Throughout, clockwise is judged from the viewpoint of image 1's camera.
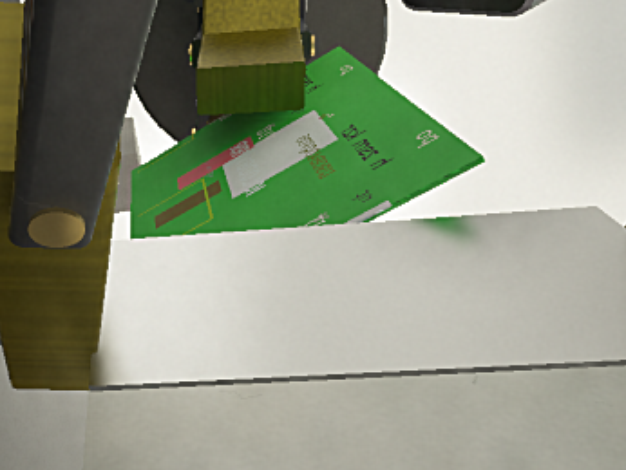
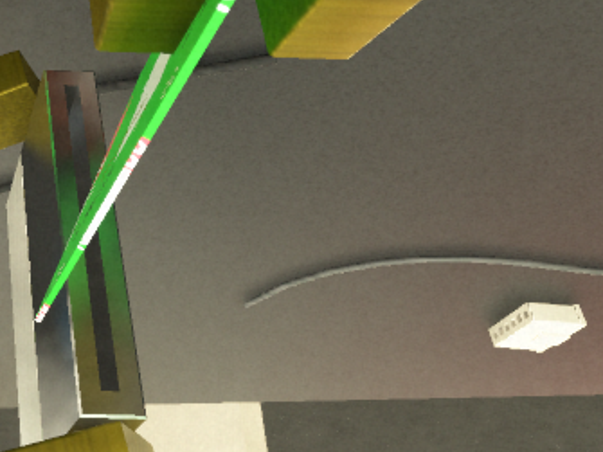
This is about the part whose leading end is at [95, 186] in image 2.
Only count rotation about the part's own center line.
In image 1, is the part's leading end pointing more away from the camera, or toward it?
toward
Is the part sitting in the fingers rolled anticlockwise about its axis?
yes
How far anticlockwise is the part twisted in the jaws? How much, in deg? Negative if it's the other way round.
27
